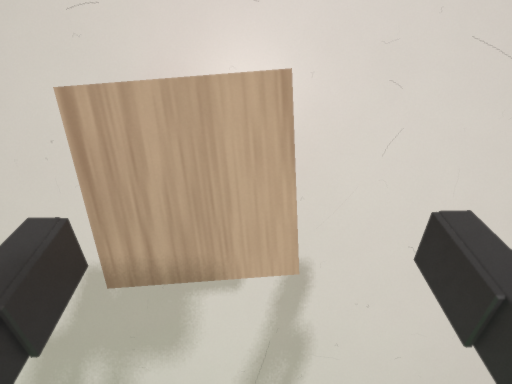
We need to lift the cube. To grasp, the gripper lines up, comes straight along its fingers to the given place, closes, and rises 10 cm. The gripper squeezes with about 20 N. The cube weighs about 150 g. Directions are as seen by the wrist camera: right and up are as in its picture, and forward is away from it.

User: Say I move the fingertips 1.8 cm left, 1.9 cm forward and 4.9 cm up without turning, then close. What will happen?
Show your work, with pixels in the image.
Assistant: Open fingertips: [56, 85] and [337, 82]
Their height above the table: 4.0 cm
Way in: clear.
The fingers overlap it by 2.6 cm from their tips.
Width at the pads: 6.2 cm
Once gripped, the pads press on it head-on.
Weight: about 150 g
Center of mass: [203, 164]
The pads can hold that.
Answer: It's held firmly, and lifts cleanly.

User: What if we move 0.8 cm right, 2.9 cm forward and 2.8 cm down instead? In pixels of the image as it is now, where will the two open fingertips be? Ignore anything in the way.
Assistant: [145, 308] and [401, 302]

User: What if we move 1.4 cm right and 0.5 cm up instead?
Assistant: [130, 224] and [471, 218]

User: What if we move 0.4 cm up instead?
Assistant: [80, 229] and [422, 223]
